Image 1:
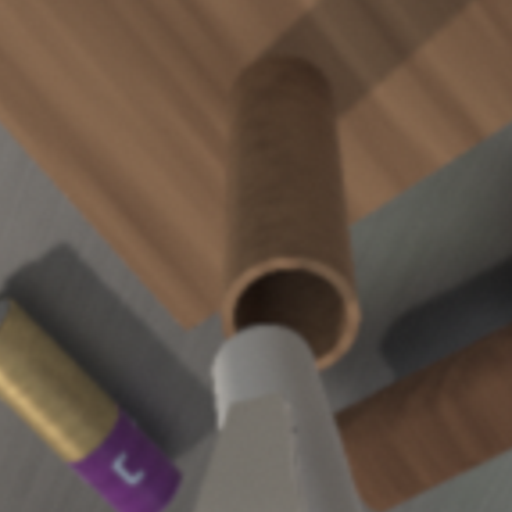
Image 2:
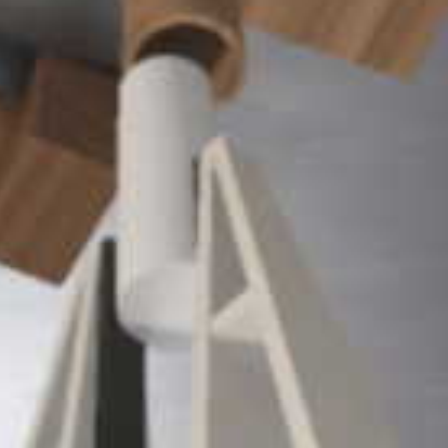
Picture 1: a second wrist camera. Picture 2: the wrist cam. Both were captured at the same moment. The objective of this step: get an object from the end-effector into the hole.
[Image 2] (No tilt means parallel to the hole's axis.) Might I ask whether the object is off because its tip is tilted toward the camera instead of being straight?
Yes

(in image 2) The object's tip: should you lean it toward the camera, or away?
away

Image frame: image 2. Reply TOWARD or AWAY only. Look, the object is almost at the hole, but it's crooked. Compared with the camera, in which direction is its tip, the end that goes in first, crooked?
TOWARD

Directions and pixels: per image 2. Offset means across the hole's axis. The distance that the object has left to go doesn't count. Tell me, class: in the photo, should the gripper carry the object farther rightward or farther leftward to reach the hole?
It should carry it farther rightward.

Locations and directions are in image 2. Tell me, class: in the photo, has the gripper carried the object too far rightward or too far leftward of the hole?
It has carried it too far leftward.

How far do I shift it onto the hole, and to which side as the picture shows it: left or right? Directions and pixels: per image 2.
2.3 mm to the right

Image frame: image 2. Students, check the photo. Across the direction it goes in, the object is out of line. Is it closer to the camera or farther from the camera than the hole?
Closer

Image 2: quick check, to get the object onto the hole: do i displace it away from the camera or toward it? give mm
away from the camera, 2.0 mm

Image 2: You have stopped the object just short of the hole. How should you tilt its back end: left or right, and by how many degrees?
Left, 1.6°

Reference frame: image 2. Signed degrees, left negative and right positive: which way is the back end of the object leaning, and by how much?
+1.6°

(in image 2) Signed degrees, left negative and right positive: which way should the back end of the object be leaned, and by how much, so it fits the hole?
-1.6°
